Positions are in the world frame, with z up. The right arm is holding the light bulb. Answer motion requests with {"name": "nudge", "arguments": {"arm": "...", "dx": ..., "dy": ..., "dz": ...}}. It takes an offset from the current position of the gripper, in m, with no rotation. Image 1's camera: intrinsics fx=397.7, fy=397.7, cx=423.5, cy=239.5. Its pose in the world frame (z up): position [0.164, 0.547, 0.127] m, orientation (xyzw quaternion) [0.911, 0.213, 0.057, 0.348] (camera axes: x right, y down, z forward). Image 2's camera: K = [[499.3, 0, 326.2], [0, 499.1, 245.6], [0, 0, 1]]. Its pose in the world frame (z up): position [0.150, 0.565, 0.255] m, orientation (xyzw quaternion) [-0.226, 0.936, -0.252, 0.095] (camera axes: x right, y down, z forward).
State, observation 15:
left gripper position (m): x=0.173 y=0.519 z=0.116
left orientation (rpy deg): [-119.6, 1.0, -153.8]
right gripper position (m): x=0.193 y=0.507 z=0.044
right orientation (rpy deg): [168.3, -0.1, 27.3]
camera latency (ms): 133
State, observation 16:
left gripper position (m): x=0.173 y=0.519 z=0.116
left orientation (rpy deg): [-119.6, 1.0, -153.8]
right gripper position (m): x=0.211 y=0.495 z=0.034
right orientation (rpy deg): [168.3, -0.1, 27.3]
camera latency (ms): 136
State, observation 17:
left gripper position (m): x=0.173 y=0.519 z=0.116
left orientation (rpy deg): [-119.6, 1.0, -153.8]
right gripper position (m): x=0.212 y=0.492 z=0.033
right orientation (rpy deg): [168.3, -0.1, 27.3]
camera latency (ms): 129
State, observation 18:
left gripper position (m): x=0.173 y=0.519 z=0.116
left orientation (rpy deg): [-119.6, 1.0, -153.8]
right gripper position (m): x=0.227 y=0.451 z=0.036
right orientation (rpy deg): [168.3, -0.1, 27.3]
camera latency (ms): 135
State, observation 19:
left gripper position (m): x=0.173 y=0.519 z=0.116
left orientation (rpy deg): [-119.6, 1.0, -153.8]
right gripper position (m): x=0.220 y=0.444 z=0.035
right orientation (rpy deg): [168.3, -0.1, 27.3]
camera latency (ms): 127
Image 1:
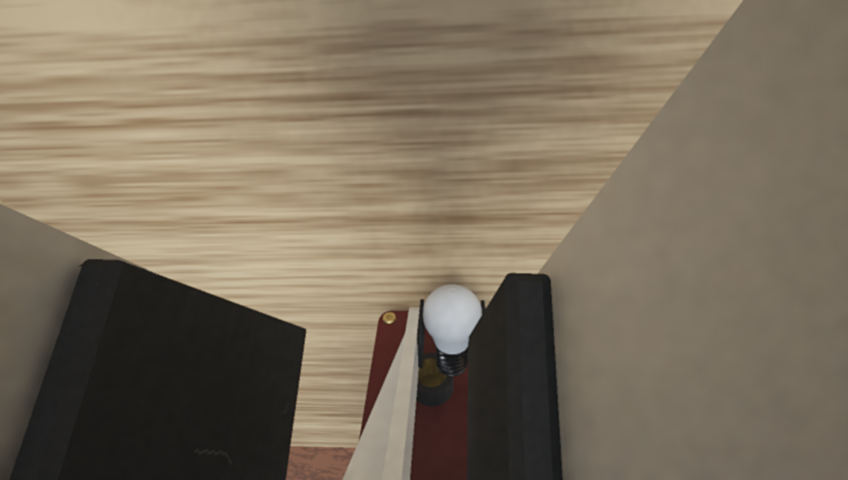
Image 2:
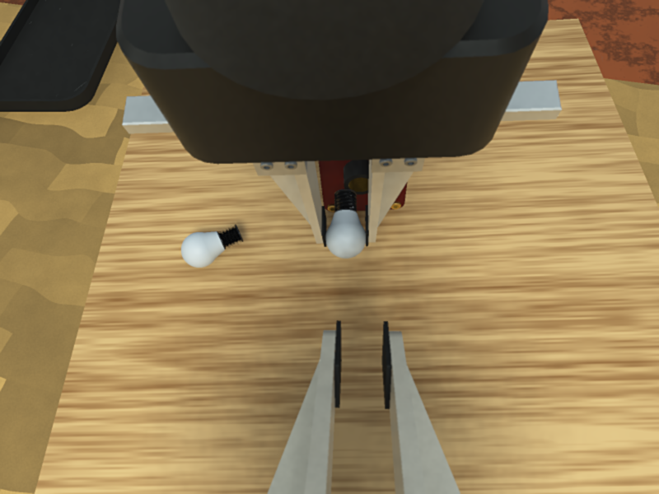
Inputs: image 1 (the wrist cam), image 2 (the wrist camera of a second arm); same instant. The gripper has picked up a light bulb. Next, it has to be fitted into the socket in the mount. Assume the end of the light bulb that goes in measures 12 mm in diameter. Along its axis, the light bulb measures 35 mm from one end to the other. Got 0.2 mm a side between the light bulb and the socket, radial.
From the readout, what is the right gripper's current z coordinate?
0.035 m
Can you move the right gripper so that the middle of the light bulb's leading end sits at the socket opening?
{"name": "nudge", "arguments": {"arm": "right", "dx": -0.005, "dy": -0.009, "dz": 0.000}}
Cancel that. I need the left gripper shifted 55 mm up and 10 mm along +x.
{"name": "nudge", "arguments": {"arm": "left", "dx": 0.010, "dy": 0.000, "dz": 0.055}}
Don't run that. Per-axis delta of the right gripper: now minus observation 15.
x=0.027 y=-0.063 z=-0.009
